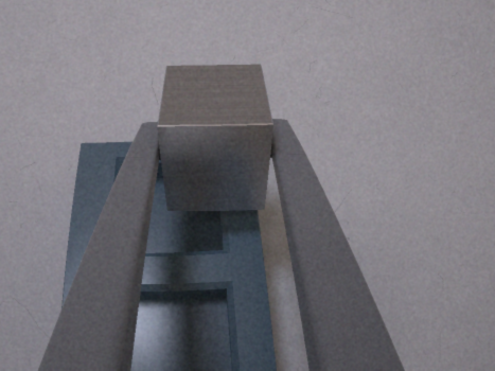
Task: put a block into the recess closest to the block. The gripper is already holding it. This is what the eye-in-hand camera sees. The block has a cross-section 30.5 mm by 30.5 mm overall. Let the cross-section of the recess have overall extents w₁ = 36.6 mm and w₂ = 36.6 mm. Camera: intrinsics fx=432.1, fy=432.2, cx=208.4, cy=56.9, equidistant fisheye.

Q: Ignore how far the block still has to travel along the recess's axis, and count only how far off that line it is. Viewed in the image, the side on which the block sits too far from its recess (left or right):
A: Right
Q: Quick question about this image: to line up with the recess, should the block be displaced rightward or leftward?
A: It should be displaced leftward.
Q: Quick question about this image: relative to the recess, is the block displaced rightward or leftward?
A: It's displaced rightward.
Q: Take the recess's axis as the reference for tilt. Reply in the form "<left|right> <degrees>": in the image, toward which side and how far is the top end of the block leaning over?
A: right 2
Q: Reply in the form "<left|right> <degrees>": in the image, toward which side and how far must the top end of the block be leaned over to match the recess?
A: left 2
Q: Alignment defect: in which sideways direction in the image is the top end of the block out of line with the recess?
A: Right
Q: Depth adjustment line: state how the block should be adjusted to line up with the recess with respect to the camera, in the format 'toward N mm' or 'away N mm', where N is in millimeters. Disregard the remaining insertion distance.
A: toward 3 mm
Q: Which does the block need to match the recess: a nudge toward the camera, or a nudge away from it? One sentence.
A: It needs a nudge toward the camera.
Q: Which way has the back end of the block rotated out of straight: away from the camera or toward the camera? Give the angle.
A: Away from the camera, 14°
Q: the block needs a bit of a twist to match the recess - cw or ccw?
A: ccw
